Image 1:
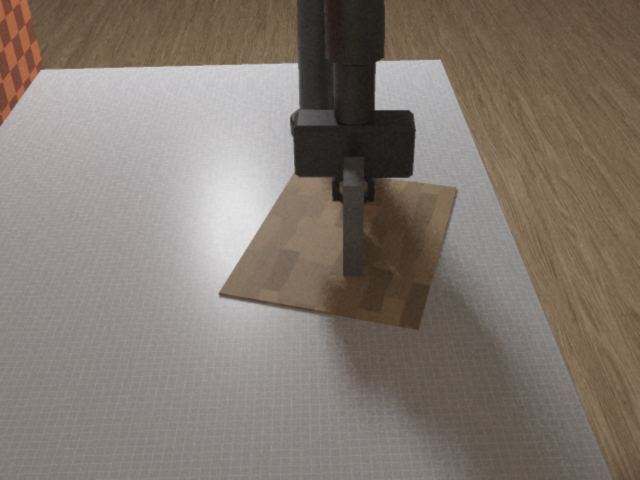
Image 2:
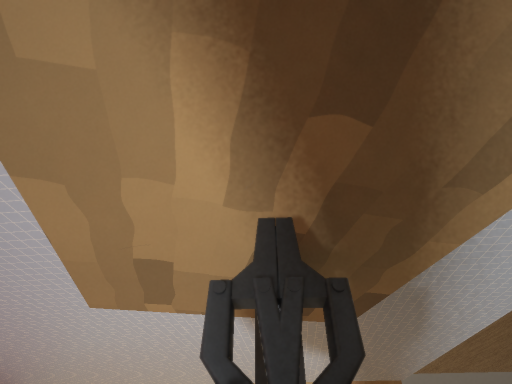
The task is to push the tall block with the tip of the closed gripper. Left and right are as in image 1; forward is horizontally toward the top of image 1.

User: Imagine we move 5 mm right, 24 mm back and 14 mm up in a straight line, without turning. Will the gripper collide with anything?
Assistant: Yes
